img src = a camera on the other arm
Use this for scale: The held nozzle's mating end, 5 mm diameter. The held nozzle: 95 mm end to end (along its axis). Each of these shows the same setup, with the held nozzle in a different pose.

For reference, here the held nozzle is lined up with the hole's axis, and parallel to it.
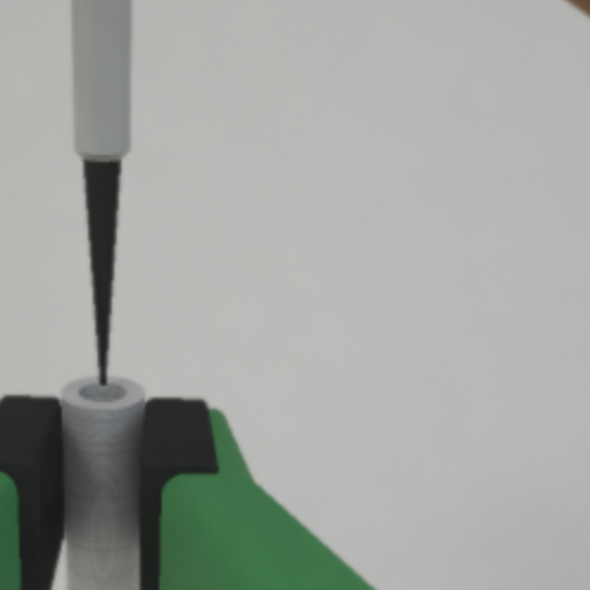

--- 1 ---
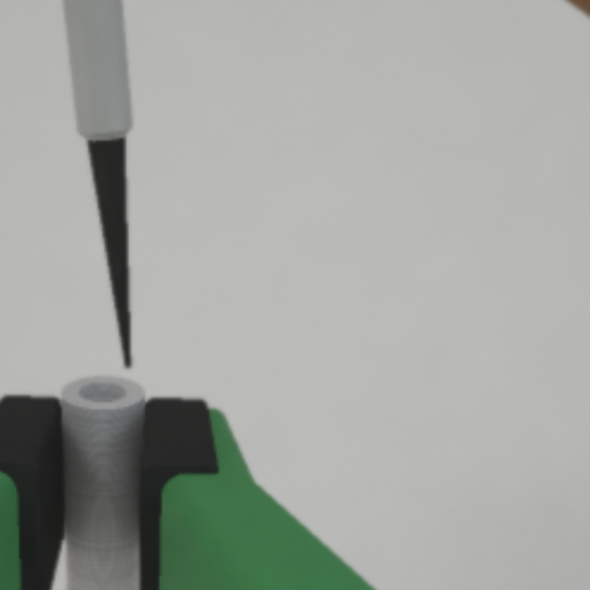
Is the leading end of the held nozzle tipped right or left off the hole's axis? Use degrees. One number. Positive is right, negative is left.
6
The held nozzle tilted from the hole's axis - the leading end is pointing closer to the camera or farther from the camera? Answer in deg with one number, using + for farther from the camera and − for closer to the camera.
-2
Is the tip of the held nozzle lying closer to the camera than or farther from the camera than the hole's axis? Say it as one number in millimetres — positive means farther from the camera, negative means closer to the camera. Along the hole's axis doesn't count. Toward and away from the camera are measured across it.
1
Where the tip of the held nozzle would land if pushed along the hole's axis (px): [127, 389]
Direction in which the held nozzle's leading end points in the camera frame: [0.09, 0.89, 0.45]

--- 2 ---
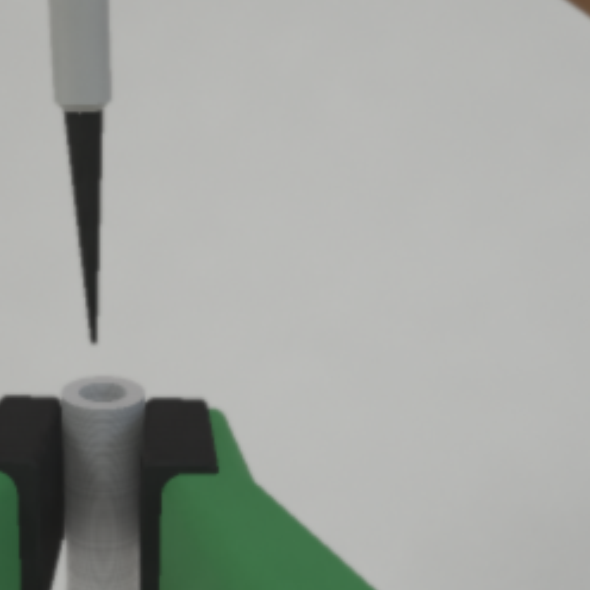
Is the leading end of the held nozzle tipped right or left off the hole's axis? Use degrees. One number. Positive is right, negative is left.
2
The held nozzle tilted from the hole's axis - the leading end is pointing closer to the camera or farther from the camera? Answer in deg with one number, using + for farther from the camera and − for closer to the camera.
2
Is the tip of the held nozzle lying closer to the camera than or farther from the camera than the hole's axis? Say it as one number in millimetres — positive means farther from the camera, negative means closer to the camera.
1
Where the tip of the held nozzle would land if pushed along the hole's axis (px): [94, 388]
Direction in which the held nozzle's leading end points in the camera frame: [0.02, 0.86, 0.50]

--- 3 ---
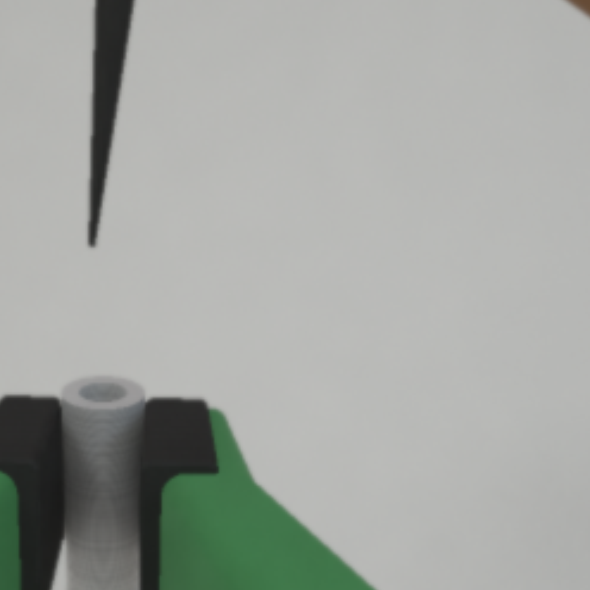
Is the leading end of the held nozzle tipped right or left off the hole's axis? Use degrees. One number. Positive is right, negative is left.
-6
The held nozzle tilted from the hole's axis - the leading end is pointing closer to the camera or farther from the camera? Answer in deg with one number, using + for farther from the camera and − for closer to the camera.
-6
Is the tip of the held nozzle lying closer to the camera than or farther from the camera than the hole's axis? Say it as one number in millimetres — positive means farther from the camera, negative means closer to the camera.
-2
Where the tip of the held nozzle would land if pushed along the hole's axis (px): [93, 397]
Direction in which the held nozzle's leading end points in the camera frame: [-0.11, 0.92, 0.38]

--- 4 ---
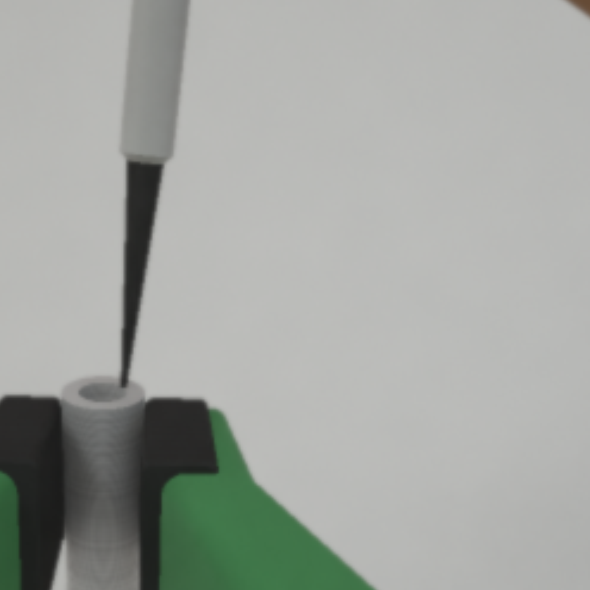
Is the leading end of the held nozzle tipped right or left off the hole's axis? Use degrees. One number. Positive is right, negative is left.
-5
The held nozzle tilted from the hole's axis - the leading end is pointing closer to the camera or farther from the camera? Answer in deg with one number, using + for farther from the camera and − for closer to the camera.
-5
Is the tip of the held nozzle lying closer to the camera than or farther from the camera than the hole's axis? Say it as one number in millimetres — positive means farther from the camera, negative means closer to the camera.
1
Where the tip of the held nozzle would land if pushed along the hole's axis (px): [123, 388]
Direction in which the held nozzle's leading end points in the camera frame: [-0.10, 0.92, 0.39]

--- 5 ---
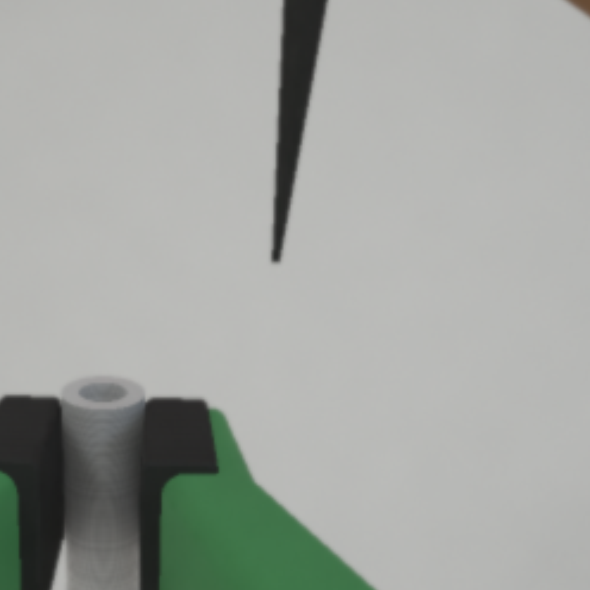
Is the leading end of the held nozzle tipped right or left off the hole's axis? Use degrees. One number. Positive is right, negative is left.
-2
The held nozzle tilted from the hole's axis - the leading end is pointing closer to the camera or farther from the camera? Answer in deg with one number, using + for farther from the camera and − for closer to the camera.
1
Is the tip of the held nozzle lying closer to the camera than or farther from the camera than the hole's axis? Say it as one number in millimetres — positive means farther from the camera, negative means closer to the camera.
-18
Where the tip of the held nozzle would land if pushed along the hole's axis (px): [259, 455]
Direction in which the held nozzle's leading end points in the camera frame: [-0.04, 0.87, 0.50]

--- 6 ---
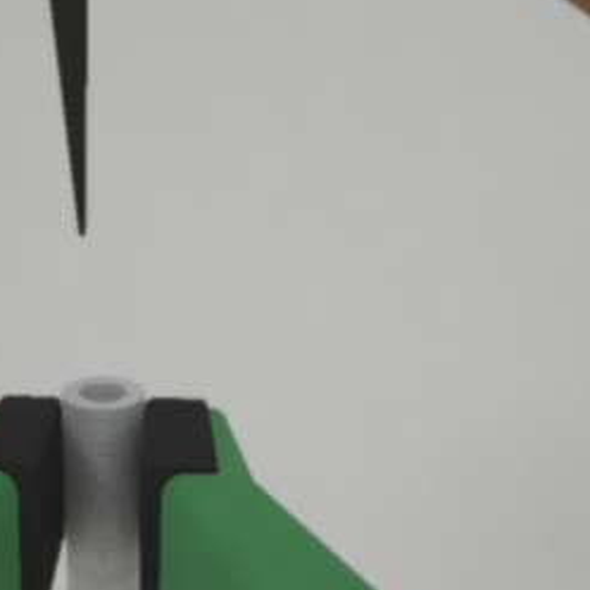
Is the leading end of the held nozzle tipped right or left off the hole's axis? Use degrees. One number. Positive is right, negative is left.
3
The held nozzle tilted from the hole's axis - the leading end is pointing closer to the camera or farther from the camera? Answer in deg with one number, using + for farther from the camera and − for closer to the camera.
0
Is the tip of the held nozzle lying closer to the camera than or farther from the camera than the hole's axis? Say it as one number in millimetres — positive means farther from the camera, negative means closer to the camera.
1
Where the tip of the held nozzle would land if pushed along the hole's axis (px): [84, 388]
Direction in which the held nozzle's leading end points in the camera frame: [0.03, 0.88, 0.48]

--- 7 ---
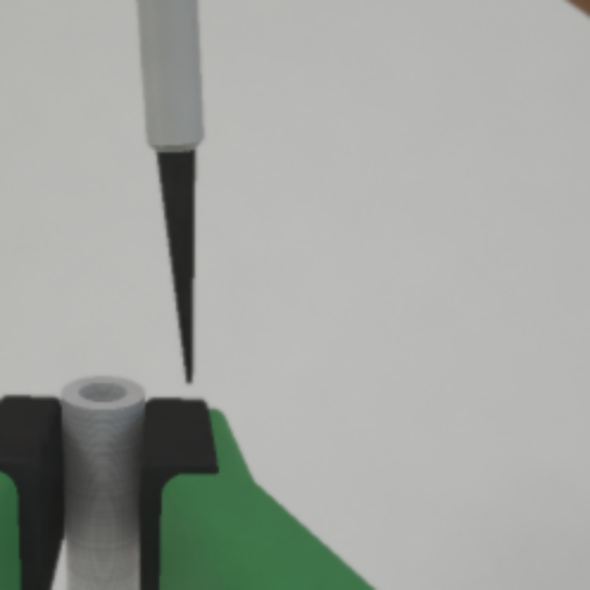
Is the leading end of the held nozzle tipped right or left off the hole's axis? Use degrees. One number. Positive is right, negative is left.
5
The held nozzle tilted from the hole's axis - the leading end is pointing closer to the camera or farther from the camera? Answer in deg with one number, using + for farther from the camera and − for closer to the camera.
-1
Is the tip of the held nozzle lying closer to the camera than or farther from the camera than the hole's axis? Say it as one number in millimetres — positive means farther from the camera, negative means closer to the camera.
-3
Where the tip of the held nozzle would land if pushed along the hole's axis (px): [188, 400]
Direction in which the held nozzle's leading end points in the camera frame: [0.08, 0.89, 0.46]
